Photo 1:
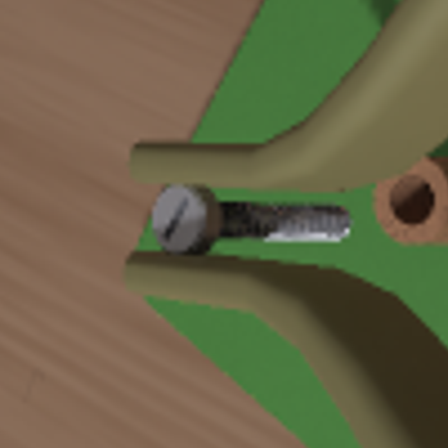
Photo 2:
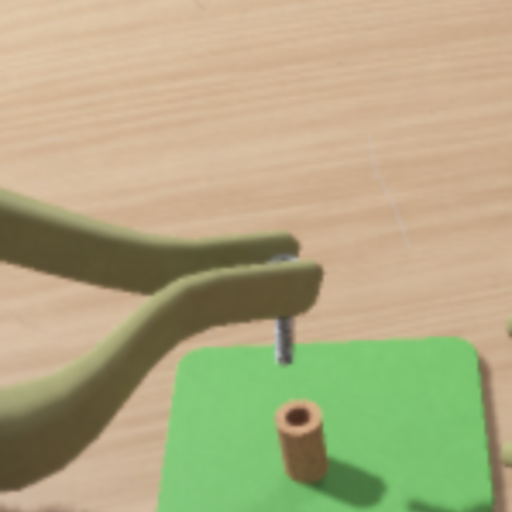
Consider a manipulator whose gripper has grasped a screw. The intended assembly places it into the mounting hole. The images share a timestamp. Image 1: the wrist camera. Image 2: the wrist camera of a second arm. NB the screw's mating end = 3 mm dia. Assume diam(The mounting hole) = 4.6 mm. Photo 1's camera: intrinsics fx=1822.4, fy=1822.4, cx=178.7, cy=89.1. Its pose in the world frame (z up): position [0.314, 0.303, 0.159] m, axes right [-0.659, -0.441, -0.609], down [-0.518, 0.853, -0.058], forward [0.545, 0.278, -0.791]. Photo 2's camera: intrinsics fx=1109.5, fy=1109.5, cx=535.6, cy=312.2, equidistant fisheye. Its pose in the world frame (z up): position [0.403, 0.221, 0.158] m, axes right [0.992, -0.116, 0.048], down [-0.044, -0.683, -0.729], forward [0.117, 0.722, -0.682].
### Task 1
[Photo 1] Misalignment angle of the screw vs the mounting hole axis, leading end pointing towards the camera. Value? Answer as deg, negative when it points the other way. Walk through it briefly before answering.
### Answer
If it were straight, the screw would be seen about 33° from end-on
It's seen about 39° from end-on
Its back end leans 39 - 33 = 6° farther from the camera, so its leading end points closer to the camera
Final answer: 6

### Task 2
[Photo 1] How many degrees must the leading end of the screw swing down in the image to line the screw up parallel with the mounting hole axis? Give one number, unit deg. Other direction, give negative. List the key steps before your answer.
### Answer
Leading end at [338, 222]
10 mm back along its center line: [260, 220]
If it were straight, that would be at [271, 222]
The difference has a component of 1.3 px up in the image
At about 12.5 px/mm, that's 1.3 / 12.5 = 0.1 mm
Its back end leans asin(0.1 / 10) = 1° that way, so its leading end points down in the image
Final answer: -1
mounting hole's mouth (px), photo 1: [412, 200]
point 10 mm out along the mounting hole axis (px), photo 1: [352, 198]
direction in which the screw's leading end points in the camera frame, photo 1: [0.69, 0.06, 0.72]
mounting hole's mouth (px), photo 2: [298, 416]
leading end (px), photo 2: [284, 360]
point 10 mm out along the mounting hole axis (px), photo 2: [291, 376]
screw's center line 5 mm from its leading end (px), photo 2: [284, 337]
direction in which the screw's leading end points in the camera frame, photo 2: [-0.14, 0.76, 0.63]
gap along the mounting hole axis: 12.1 mm
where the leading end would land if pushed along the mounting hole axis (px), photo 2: [292, 409]
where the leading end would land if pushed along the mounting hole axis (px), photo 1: [411, 222]
